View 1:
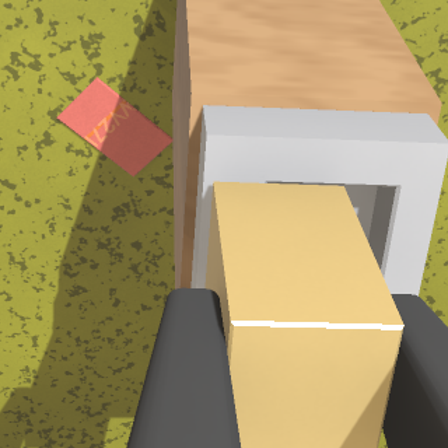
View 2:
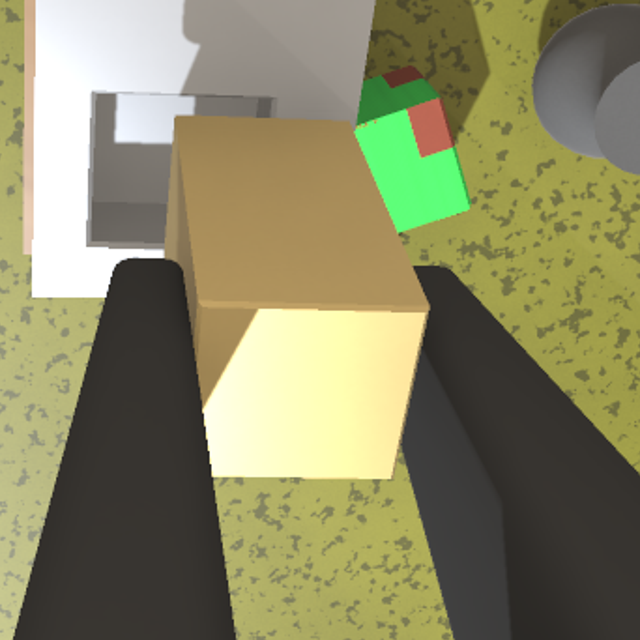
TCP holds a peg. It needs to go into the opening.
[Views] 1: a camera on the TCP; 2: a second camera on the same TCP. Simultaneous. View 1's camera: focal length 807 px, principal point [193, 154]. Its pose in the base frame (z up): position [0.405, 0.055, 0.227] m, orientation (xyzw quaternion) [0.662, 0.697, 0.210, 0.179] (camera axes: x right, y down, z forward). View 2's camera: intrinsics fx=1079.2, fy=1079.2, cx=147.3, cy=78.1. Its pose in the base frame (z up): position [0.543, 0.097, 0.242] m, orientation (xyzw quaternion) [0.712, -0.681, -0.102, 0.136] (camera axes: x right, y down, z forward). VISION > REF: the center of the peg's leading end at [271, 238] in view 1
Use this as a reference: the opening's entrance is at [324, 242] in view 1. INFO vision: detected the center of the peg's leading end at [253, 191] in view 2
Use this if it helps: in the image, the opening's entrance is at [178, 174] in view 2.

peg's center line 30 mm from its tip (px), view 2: [290, 351]
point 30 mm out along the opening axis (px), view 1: [365, 360]
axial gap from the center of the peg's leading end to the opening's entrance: 1.4 mm
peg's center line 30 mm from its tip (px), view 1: [299, 358]
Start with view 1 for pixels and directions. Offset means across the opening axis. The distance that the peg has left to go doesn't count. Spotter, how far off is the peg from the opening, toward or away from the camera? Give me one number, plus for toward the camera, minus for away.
+4.3 mm
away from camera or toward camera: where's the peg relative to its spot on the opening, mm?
toward camera, 4.3 mm
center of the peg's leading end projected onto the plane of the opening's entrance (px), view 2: [251, 185]
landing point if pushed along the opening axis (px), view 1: [270, 234]
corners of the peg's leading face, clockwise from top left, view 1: [215, 182], [340, 187], [324, 290], [207, 287]
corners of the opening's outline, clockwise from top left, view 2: [96, 95], [272, 101], [255, 248], [90, 244]
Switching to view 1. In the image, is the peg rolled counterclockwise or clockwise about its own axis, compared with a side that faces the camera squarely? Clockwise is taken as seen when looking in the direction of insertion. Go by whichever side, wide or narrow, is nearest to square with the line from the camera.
clockwise
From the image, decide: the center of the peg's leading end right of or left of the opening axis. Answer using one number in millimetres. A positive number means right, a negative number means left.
-8.3
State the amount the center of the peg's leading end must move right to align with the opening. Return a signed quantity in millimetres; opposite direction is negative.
8.3
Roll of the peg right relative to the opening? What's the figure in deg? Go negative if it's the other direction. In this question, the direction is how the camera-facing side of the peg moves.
0
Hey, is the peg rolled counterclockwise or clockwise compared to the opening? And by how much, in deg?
0°
